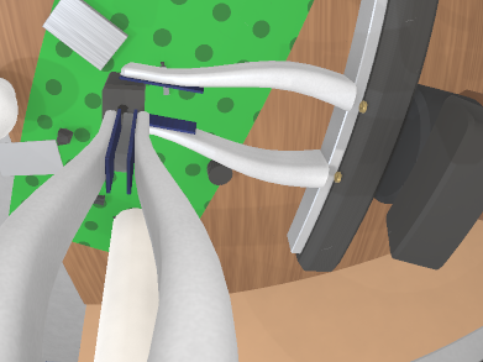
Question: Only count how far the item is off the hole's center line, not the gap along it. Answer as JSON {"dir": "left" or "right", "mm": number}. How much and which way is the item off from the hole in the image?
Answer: {"dir": "right", "mm": 3.1}

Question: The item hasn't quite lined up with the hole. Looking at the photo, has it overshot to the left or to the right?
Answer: It has overshot to the right.

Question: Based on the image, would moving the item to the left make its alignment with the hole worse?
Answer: No
